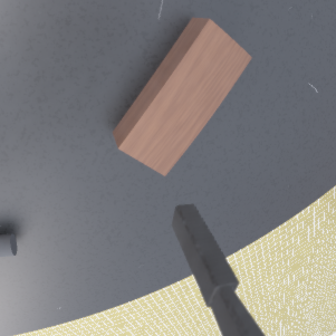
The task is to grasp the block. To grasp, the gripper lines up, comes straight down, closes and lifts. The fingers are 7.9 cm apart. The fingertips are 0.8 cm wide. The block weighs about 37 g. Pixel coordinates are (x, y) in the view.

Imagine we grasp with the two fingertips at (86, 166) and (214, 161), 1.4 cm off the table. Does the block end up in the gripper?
No
